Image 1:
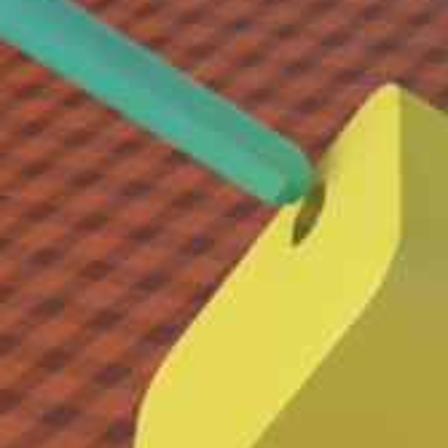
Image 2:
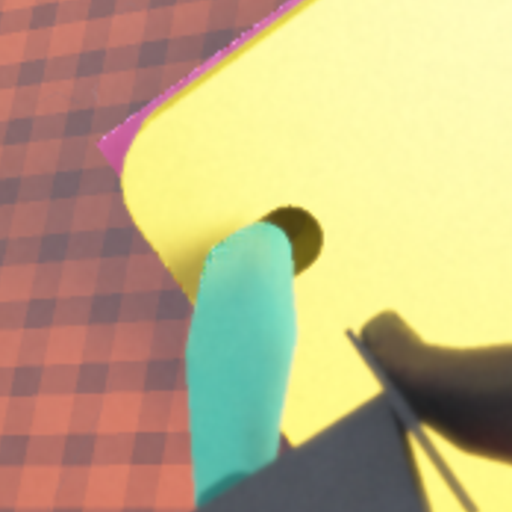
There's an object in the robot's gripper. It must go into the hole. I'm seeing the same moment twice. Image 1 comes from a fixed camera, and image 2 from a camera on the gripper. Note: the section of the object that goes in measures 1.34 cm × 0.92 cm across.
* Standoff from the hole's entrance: 2.5 mm

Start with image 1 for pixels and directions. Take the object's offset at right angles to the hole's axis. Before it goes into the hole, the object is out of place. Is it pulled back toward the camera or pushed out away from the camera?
Pushed out

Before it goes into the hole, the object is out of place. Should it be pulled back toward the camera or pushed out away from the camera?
Pulled back

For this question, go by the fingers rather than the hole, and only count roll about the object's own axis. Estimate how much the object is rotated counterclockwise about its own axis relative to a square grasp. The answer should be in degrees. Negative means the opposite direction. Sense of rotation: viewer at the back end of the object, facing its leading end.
0
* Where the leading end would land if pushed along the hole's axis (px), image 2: (246, 255)
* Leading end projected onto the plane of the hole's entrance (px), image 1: (314, 194)
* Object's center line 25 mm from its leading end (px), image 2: (245, 289)
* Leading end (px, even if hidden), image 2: (247, 257)
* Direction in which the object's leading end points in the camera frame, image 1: [0.79, 0.52, 0.33]
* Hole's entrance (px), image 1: (308, 214)
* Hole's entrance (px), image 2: (277, 248)
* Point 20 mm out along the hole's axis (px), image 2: (284, 268)

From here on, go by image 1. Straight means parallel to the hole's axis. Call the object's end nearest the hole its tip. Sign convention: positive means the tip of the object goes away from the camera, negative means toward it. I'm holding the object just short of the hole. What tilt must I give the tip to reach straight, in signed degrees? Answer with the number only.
3

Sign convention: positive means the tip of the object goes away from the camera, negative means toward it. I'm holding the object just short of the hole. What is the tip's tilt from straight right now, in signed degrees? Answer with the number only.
-3
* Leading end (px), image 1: (302, 187)
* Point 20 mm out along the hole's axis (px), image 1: (208, 154)
